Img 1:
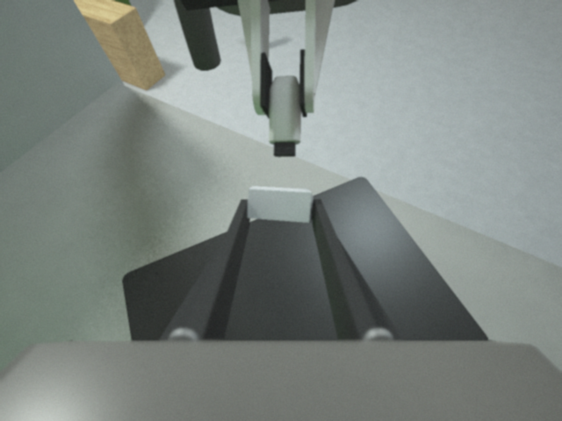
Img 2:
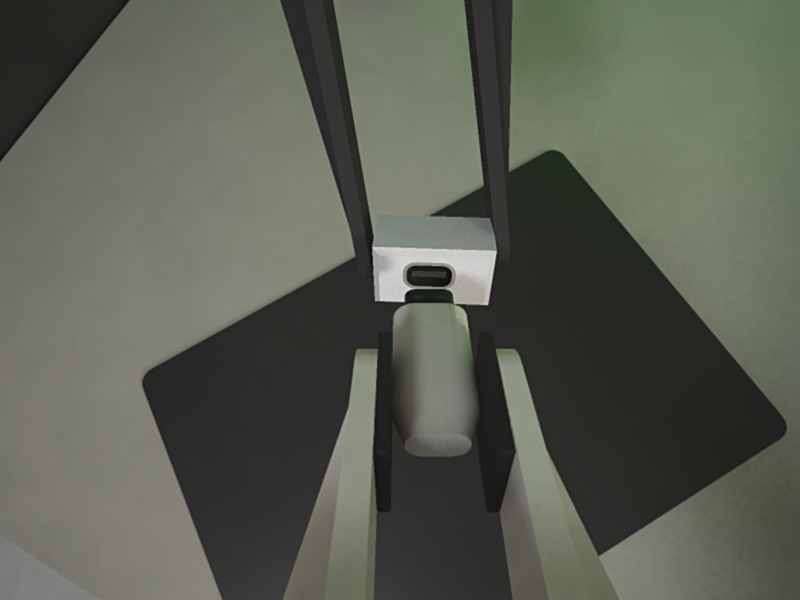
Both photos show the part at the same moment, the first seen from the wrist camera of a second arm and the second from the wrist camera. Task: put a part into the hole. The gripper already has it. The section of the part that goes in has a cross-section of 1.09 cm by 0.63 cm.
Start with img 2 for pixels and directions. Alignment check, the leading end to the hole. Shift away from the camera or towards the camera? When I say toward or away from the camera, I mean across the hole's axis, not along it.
Away
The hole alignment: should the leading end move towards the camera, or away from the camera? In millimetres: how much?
Away, 6.5 mm
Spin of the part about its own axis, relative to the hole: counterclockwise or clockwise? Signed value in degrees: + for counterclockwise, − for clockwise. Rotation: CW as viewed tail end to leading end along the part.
0
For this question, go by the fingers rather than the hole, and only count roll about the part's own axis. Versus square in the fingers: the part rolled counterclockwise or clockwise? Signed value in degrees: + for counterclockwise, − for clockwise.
0
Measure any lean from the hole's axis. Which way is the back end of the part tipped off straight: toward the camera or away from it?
The back end is tipped toward the camera.
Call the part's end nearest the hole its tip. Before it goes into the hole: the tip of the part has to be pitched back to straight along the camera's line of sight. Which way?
Toward the lens
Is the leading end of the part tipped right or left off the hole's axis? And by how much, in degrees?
Left, 3 degrees
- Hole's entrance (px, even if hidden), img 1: (283, 189)
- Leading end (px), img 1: (284, 156)
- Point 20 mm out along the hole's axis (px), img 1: (286, 150)
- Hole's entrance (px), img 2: (429, 276)
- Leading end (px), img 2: (428, 299)
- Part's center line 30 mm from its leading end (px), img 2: (435, 407)
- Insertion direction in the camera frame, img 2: [0.06, -0.68, 0.73]
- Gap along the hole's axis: 15.7 mm
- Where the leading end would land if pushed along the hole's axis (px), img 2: (429, 256)
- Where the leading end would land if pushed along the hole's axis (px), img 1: (282, 187)
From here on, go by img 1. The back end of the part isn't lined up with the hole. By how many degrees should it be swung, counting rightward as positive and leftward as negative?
+4°
